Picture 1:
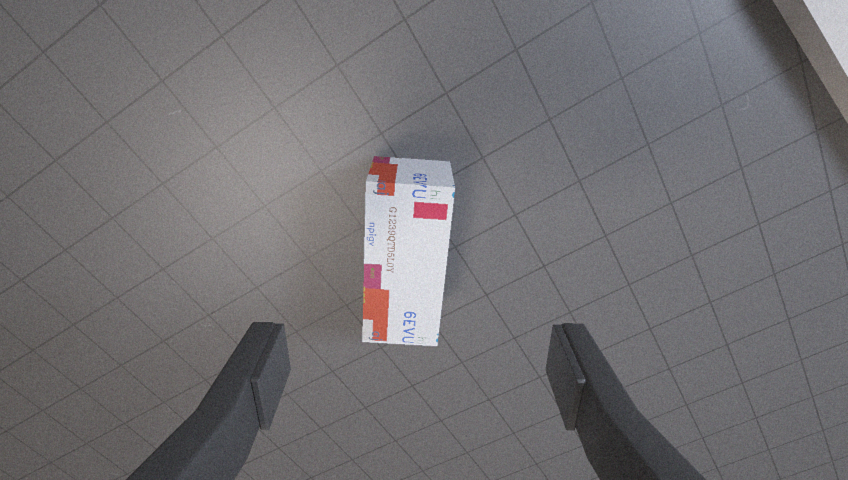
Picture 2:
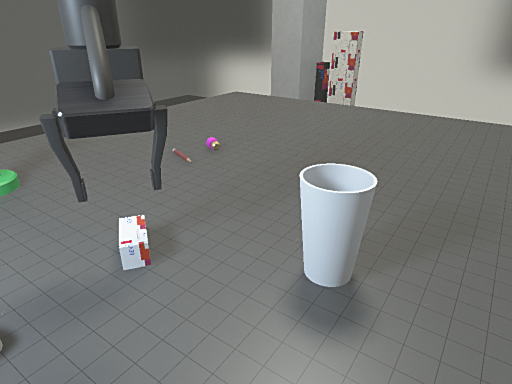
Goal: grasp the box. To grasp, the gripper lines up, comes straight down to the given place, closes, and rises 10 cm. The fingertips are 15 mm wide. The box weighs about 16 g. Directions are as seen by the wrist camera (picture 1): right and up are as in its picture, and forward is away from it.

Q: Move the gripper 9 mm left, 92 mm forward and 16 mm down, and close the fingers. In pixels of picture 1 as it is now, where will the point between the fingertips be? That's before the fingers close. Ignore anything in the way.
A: [402, 334]

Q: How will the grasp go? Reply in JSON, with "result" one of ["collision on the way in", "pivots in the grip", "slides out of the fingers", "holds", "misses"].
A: {"result": "misses"}

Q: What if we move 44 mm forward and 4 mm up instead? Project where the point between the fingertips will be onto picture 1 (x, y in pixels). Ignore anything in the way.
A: [420, 307]

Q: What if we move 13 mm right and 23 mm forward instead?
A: [459, 329]
